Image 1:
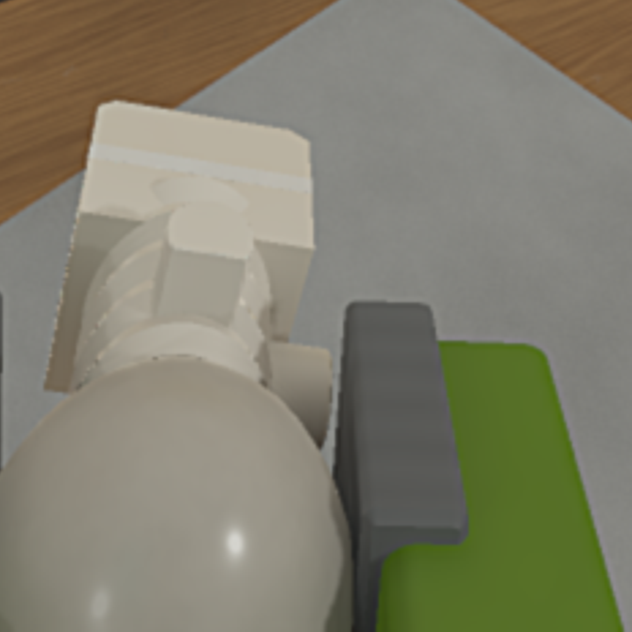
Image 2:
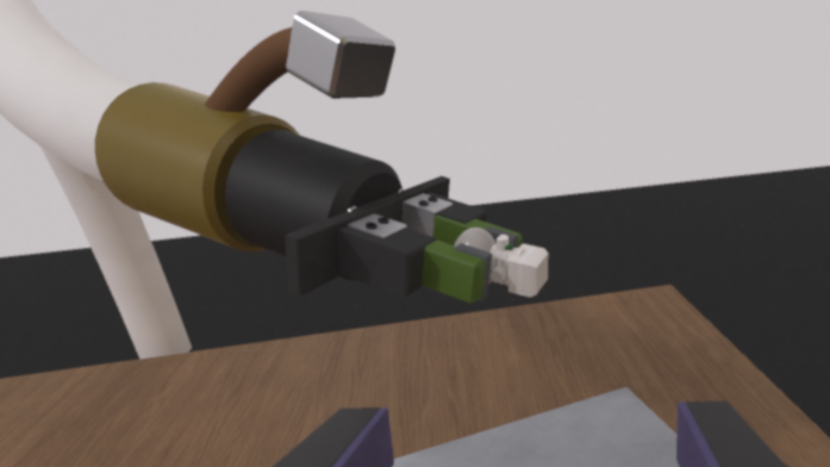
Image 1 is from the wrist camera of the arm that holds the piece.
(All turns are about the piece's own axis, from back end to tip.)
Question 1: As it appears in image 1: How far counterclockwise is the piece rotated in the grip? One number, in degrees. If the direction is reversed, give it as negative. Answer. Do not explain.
-9
